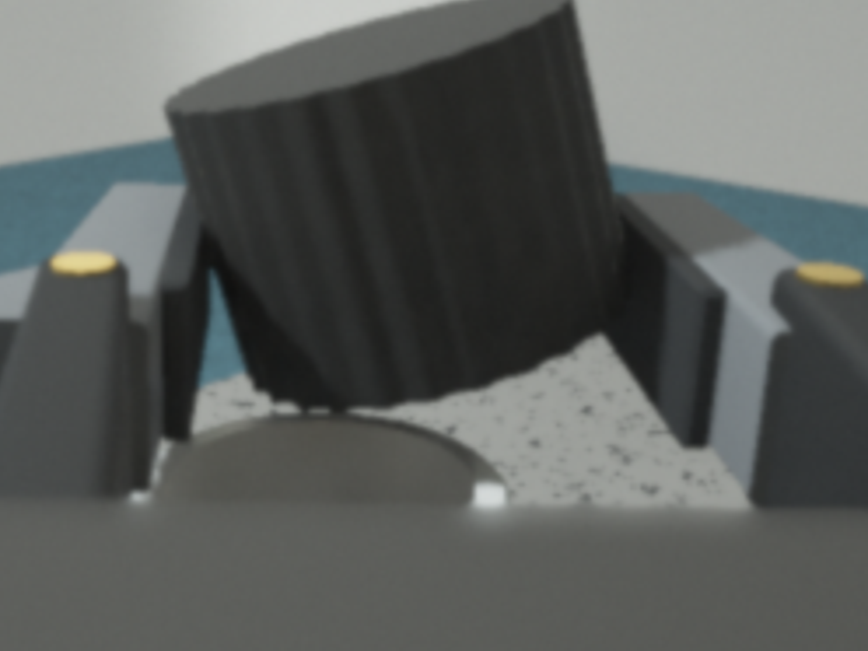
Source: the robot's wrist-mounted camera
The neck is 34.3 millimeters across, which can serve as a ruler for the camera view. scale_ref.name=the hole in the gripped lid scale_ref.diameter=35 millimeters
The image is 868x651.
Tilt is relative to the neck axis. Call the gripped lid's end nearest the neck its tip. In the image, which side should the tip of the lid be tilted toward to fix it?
Left
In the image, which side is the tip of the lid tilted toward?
Right
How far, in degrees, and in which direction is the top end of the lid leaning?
15° to the left
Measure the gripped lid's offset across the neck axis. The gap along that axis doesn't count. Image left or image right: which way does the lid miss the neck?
Image right
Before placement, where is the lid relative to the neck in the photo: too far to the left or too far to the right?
It's too far to the right.
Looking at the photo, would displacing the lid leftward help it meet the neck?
Yes
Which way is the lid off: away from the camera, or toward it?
away
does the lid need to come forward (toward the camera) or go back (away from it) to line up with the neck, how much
forward, 18.1 mm
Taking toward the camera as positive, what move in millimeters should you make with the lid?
18.1 mm
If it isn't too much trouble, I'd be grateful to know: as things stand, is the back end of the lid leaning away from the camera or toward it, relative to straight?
Toward
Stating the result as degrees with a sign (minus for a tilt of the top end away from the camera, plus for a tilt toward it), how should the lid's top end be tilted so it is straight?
-2°
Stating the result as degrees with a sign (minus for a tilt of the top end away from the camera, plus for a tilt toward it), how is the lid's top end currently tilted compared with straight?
+2°
